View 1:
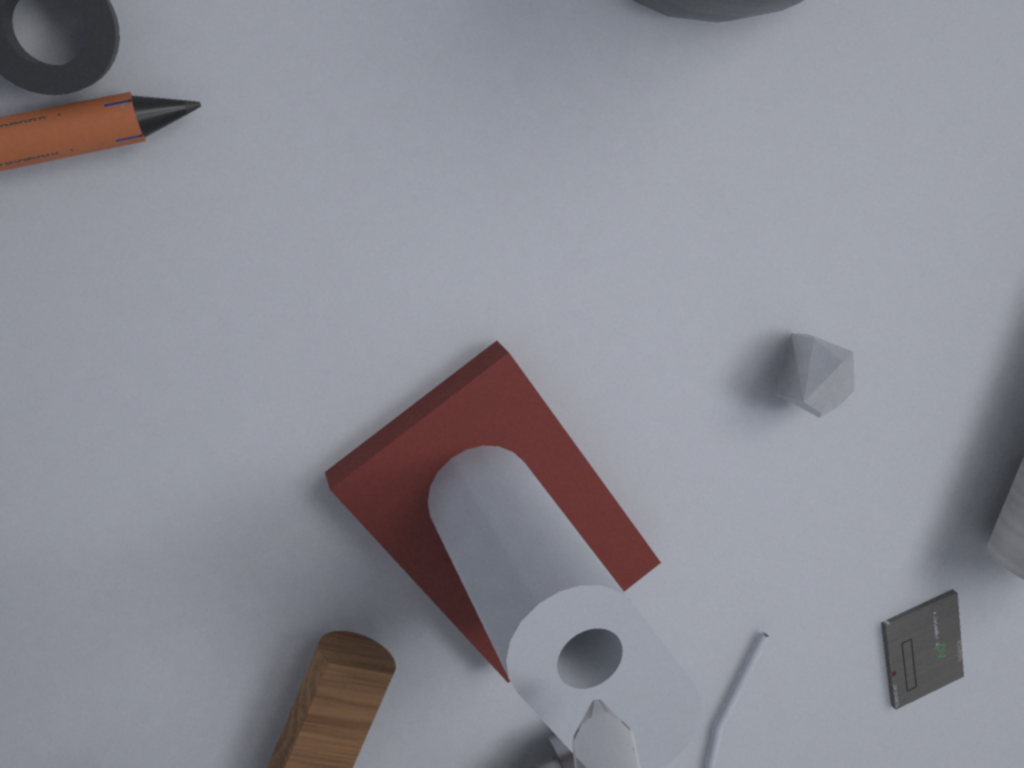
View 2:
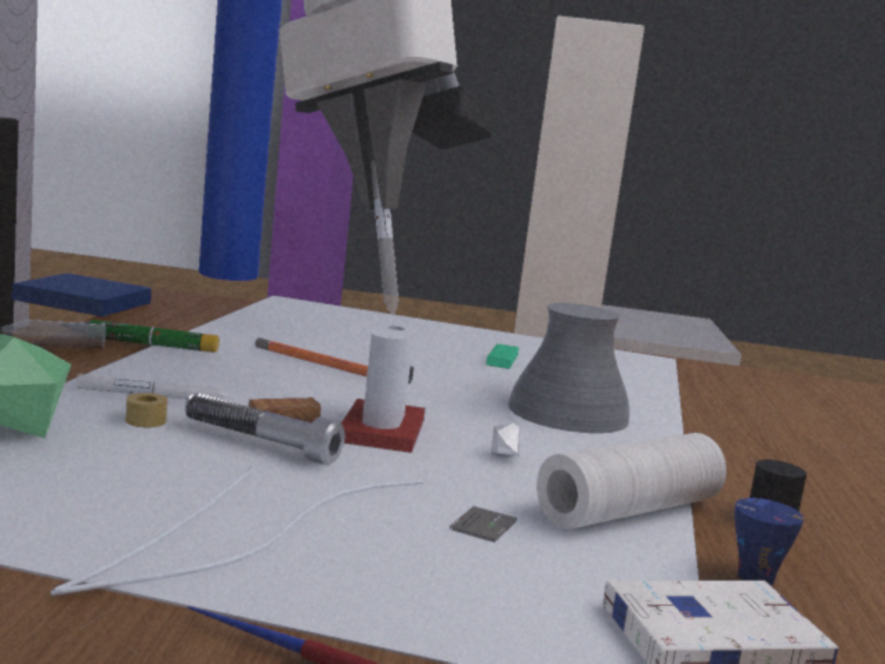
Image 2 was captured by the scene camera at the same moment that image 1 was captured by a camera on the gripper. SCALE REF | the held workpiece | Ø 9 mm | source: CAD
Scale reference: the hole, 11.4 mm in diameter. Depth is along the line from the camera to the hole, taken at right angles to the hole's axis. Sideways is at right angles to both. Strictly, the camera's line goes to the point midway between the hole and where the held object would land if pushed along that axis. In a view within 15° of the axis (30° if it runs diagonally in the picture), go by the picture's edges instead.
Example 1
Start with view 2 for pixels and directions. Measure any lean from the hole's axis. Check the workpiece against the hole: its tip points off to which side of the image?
Right
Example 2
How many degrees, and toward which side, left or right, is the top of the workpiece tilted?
12 degrees, left
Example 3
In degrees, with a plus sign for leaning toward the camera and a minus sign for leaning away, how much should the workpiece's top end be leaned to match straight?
+12°
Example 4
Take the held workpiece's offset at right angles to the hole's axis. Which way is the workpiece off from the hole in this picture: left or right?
left
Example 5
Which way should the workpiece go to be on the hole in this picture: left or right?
right
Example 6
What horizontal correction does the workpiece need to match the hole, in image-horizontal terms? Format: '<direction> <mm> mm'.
right 2.9 mm
